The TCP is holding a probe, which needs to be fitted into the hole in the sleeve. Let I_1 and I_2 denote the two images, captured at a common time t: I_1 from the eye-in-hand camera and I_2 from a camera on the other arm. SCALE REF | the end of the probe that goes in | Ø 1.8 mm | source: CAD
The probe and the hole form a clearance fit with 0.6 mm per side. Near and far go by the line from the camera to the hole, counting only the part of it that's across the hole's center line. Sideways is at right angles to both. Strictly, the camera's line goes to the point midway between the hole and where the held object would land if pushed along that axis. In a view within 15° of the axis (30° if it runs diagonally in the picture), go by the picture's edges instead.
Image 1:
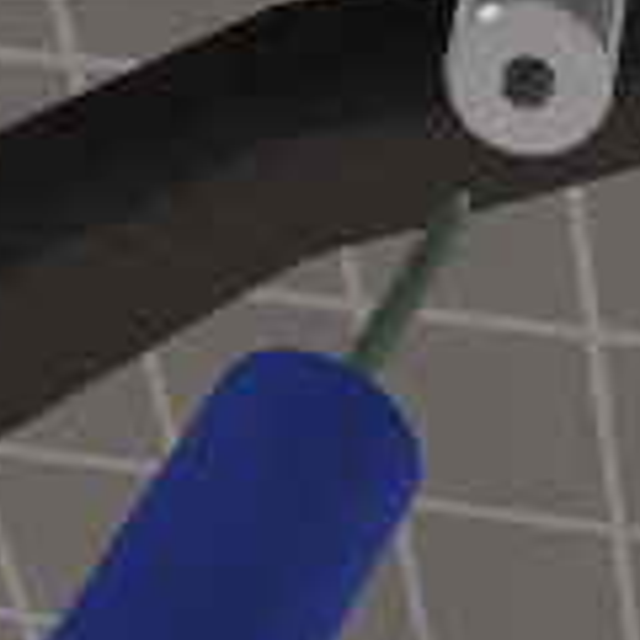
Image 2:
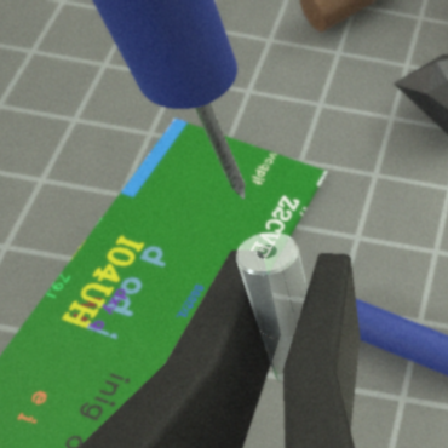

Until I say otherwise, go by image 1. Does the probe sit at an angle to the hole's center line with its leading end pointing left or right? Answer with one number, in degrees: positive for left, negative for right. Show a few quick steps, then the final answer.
Leading end at [467, 194]
30 mm back along its center line: [250, 549]
If it were straight, that would be at [397, 536]
The difference has a component of 143.4 px left
At about 23.02 px/mm, that's 143.4 / 23.02 = 6.2 mm
Its back end leans asin(6.2 / 30) = 12° that way, so its leading end points right
Answer: -12

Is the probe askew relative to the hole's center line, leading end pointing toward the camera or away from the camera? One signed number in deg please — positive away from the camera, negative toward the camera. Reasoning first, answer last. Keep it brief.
Leading end at [467, 194]
30 mm back along its center line: [250, 549]
If it were straight, that would be at [397, 536]
The difference has a component of 54.8 px away from the camera
At about 18.38 px/mm, that's 54.8 / 18.38 = 3.0 mm
Its back end leans asin(3.0 / 30) = 6° that way, so its leading end points toward the camera
Answer: -6

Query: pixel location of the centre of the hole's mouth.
[528, 82]

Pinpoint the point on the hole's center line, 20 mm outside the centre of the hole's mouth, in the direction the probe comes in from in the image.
[491, 277]

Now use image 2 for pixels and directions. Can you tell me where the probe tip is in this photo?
[243, 198]

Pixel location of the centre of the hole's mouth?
[266, 251]

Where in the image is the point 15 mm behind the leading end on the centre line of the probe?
[208, 118]

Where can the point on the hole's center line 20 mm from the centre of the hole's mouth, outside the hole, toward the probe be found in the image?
[234, 137]

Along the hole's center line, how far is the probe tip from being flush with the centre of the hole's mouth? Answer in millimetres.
11.8 mm

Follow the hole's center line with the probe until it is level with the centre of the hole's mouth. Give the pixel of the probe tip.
[262, 261]

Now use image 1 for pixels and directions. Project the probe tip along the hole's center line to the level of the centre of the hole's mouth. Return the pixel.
[489, 83]
